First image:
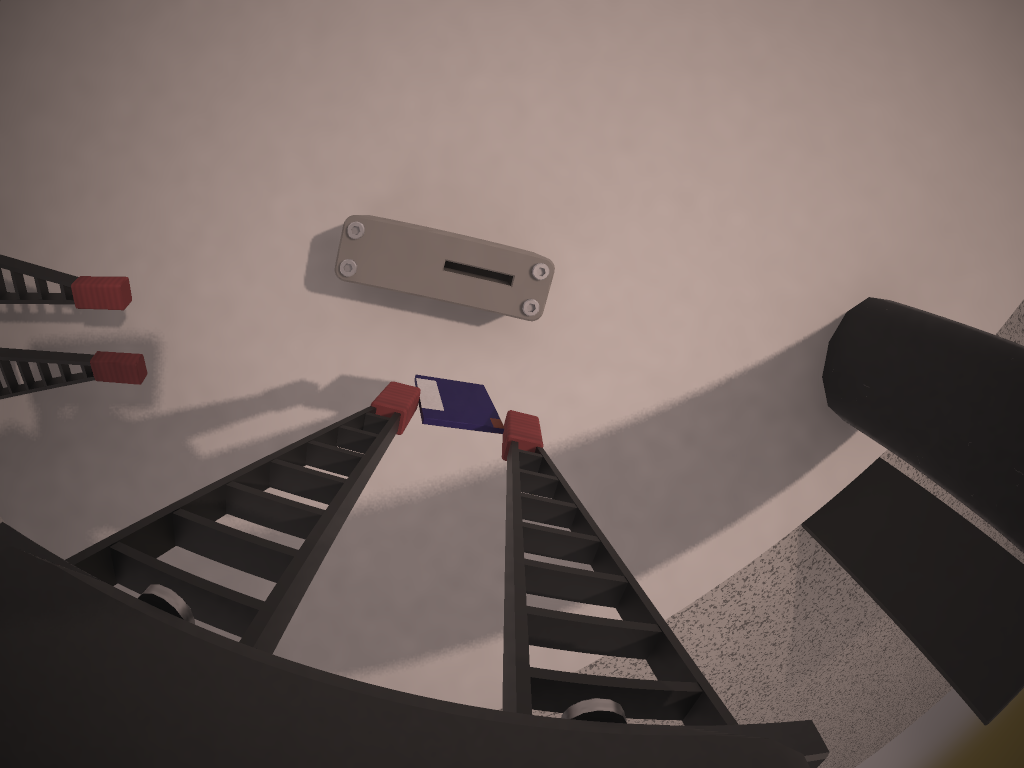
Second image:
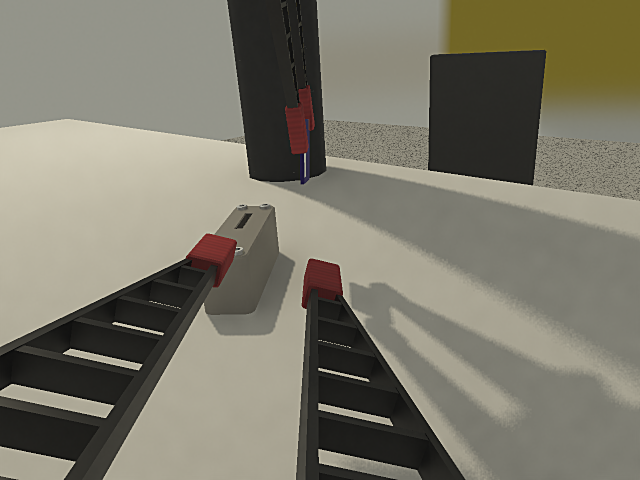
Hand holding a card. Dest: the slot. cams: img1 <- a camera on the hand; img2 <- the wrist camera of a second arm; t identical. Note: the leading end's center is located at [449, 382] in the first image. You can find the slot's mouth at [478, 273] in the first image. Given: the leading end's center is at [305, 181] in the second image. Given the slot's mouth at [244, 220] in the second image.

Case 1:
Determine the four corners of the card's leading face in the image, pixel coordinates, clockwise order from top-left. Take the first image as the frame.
[415, 374], [483, 384], [482, 390], [414, 379]
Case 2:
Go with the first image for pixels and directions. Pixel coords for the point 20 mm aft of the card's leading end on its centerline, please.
[458, 407]
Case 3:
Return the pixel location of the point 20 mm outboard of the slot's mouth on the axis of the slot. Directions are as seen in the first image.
[482, 280]
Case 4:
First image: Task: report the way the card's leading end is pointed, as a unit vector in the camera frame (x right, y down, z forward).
[-0.25, -0.41, 0.88]
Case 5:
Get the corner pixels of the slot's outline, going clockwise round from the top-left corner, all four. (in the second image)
[245, 213], [252, 213], [241, 228], [235, 228]
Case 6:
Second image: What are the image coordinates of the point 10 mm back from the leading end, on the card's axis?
[305, 162]
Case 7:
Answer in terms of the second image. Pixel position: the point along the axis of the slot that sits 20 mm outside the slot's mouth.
[239, 185]
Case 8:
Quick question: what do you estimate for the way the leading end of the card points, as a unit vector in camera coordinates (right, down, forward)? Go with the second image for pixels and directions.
[0.00, 0.97, 0.24]
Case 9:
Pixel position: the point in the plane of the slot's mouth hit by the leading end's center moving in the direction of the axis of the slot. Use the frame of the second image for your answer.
[308, 220]
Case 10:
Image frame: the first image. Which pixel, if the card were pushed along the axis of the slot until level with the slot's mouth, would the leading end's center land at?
[449, 364]
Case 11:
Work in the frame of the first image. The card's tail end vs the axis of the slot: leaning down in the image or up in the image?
down
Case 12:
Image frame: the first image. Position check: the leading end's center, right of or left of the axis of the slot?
left
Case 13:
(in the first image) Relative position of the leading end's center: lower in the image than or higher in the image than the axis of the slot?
lower
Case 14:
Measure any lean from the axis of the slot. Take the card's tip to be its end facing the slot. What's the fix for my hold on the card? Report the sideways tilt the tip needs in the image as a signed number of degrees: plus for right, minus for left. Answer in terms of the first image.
7°
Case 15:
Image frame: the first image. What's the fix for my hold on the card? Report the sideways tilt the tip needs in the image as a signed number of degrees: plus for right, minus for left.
7°
